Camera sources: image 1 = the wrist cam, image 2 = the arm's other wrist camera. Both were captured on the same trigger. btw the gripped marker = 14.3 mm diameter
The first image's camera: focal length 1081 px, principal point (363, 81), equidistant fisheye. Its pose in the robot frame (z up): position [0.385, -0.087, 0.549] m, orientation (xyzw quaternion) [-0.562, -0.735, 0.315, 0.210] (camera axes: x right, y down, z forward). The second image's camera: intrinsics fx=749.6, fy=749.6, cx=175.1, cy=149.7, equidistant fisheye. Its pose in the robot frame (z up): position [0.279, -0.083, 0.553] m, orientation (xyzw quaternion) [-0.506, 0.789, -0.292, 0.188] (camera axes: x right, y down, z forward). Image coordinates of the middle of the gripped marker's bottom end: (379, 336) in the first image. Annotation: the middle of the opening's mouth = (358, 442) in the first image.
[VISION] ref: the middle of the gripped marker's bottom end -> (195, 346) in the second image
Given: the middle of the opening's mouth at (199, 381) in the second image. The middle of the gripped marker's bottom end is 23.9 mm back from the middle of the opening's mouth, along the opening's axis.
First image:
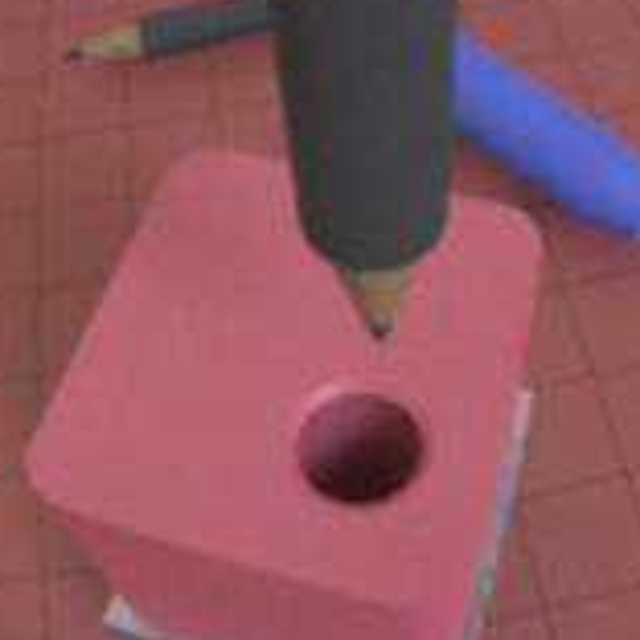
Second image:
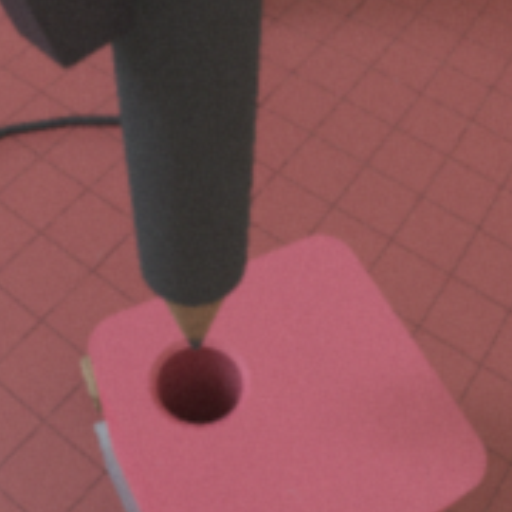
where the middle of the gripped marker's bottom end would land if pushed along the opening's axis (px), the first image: (385, 428)
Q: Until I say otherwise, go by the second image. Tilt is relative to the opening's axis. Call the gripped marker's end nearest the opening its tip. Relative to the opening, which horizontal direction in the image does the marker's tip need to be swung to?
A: Left
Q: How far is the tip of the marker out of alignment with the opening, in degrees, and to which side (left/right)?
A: 2 degrees, right
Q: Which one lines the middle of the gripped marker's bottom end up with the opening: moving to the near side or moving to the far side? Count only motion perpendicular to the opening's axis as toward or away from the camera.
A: far side
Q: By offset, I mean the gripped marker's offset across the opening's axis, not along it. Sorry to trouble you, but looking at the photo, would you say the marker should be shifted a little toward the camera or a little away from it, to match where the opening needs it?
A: away
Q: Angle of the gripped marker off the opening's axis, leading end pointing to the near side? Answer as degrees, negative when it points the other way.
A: 1
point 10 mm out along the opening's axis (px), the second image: (201, 360)
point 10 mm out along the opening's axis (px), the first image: (354, 408)
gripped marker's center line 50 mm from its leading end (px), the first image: (363, 20)
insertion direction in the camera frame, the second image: [0.00, 0.65, 0.76]
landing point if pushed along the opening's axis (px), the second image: (192, 400)
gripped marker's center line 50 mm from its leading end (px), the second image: (189, 131)
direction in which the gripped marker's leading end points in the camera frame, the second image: [0.04, 0.67, 0.74]
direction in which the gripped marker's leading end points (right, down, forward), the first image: [0.04, 0.67, 0.74]
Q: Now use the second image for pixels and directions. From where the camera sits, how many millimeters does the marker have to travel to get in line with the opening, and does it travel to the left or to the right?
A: 1.1 mm, to the right
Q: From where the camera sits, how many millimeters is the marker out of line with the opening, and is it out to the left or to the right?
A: 1.1 mm, to the left
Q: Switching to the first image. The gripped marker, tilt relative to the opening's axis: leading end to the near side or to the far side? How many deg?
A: far side, 2°
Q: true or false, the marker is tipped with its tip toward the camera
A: false
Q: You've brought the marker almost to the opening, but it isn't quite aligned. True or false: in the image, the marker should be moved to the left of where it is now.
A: True
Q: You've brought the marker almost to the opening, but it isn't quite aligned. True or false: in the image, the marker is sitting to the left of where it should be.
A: False
